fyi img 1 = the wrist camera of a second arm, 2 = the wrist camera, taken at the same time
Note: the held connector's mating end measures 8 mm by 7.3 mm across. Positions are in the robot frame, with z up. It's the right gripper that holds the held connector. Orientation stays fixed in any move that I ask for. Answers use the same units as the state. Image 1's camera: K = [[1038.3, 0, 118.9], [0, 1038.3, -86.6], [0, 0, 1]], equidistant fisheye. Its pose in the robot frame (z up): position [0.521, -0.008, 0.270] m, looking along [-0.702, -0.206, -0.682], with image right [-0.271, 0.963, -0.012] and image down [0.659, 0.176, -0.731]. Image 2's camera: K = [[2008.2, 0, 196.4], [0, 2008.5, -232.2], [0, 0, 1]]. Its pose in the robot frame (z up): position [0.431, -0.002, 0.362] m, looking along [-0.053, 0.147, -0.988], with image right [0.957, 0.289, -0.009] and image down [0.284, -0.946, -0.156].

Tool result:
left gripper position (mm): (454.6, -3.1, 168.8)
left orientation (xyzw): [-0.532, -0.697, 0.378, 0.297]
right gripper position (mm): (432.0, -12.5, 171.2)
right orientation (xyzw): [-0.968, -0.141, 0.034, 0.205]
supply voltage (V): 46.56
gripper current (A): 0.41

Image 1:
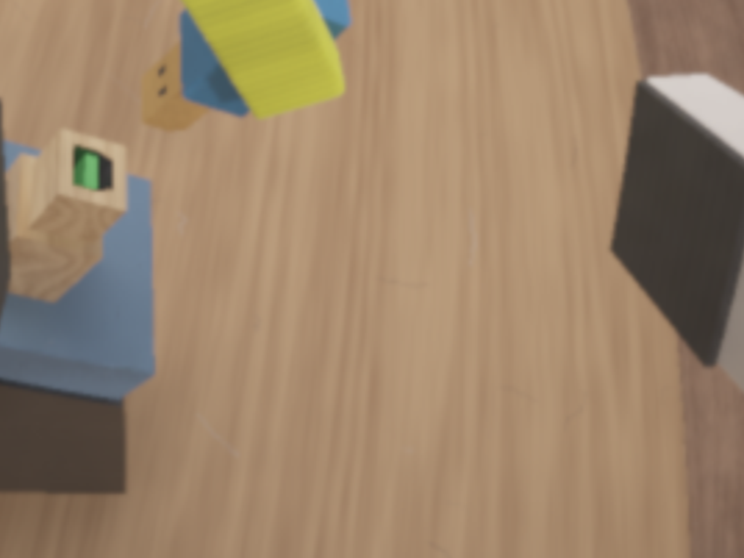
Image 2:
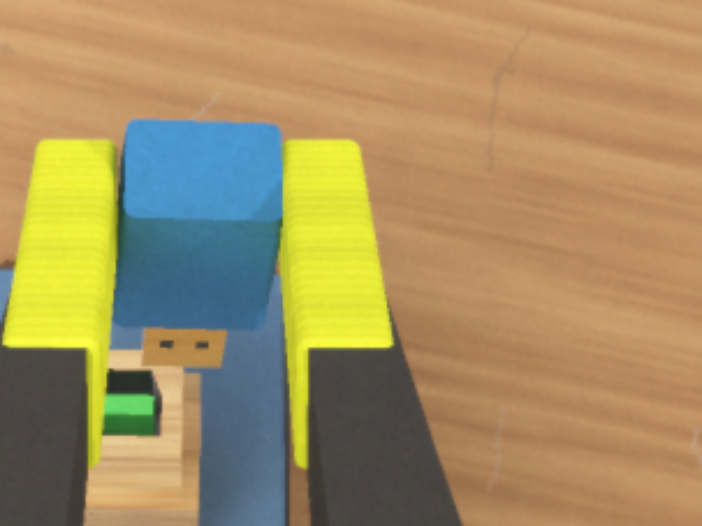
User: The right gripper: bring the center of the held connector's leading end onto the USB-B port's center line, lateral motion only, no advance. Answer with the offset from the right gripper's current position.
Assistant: (-7.0, 0.3, -1.1)
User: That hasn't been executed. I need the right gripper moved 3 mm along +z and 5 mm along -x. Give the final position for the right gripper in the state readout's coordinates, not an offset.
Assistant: (427.0, -12.5, 174.2)
